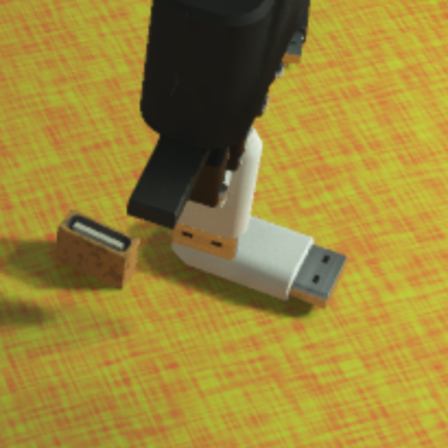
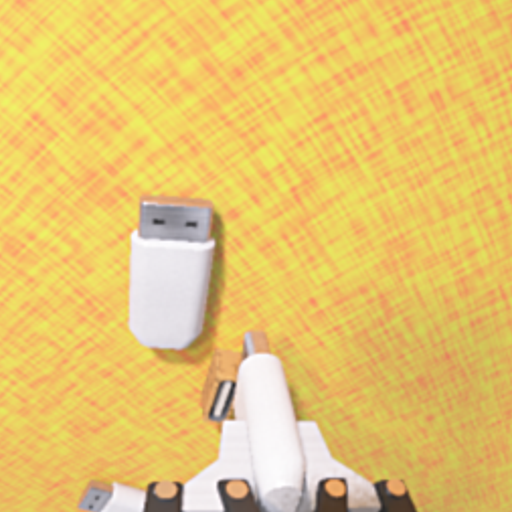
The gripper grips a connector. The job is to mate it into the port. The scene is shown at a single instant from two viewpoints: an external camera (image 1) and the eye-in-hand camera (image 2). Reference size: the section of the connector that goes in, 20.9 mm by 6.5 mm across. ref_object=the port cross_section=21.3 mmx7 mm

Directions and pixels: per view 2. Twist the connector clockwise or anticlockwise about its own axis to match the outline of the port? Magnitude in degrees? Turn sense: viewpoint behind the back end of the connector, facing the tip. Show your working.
Across its tip, its midline runs from (240, 358) to (262, 358)
Matched to the port, that would run from (241, 356) to (262, 359)
So it's rolled about 9° anticlockwise
So: 9° clockwise

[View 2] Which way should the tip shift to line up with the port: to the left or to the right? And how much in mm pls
10.9 mm left

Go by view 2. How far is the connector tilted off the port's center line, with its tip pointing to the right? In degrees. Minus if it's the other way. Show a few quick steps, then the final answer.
Tip at (251, 358)
50 mm back along its center line: (277, 501)
If it were straight, that would be at (271, 502)
The difference has a component of 6.4 px to the right
At about 4.29 px/mm, that's 6.4 / 4.29 = 1.5 mm
Its back end leans asin(1.5 / 50) = 2° that way, so its tip points to the left
So: -2

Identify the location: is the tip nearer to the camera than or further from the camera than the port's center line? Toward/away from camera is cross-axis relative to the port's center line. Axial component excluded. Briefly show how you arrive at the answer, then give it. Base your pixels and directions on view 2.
View 2: tip at (251, 358), port at (222, 401)
View 1: tip at (203, 243), port at (98, 233)
Let g be the gap along the axis, d the offset away from view 2's camera, and s the offset to the right in view 2
s ≈ 10.9 mm
In view 2 it looks -12.1 mm out along the axis: 0.72 g + 0.69 d - 0.03 s = -12.1
In view 1 it looks 31.4 mm across the axis (right is positive): -1.0 d - 0.09 s = 31.4
Solving: g = 14.7 mm, d = -32.4 mm
So: nearer
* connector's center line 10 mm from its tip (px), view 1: (207, 221)
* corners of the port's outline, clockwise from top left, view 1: (74, 212), (134, 239), (123, 254), (63, 226)
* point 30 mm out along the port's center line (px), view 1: (105, 164)
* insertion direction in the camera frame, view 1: [-0.06, 0.71, 0.70]
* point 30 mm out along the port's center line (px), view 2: (227, 469)
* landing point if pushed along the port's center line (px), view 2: (247, 327)
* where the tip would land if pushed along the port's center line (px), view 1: (198, 276)

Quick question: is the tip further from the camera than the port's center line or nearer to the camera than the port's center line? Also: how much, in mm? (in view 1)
12.7 mm nearer

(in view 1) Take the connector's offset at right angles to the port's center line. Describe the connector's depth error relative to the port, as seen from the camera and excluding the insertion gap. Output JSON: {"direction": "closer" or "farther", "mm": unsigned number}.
{"direction": "closer", "mm": 12.7}
